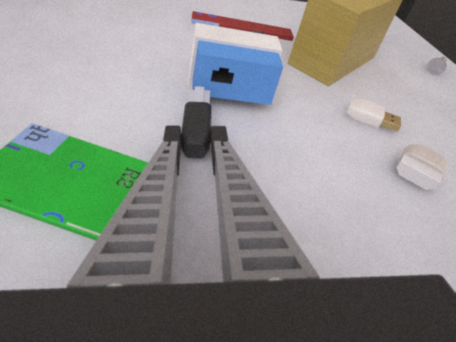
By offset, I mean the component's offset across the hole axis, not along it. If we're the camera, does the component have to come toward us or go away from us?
toward us
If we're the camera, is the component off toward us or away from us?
away from us
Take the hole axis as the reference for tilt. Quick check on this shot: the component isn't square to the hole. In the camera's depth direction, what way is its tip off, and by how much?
Toward the camera, 2°
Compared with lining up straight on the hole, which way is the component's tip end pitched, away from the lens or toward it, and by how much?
Toward the lens, 2°
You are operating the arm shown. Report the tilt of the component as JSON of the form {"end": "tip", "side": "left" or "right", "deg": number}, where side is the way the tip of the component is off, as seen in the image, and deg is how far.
{"end": "tip", "side": "right", "deg": 3}
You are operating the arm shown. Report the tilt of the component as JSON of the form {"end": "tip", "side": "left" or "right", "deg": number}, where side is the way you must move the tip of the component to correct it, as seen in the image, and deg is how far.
{"end": "tip", "side": "left", "deg": 3}
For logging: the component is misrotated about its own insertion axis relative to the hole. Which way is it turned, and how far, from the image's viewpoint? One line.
counterclockwise 8 degrees
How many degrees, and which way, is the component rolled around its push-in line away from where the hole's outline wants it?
8° counterclockwise.
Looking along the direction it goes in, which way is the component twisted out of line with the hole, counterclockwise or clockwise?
It's twisted 8° counterclockwise out of line.
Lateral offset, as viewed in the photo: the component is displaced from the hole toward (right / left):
Left
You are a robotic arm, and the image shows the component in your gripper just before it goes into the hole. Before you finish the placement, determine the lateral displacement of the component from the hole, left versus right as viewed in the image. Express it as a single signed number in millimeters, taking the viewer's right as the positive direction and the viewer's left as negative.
-13.2 mm
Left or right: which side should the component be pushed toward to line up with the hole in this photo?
right
